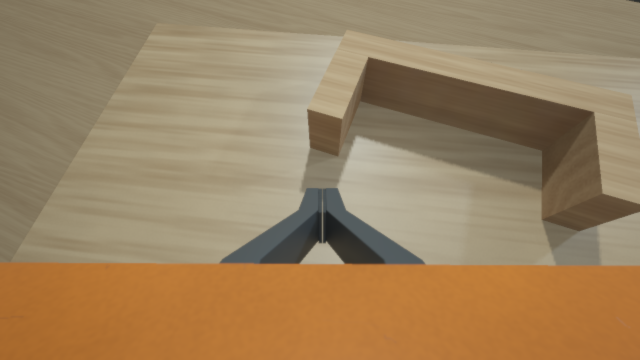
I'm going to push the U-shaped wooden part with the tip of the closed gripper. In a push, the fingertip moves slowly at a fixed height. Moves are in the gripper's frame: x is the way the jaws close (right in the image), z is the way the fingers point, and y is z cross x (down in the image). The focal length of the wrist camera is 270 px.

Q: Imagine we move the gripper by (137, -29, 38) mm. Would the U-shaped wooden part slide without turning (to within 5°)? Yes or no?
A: No
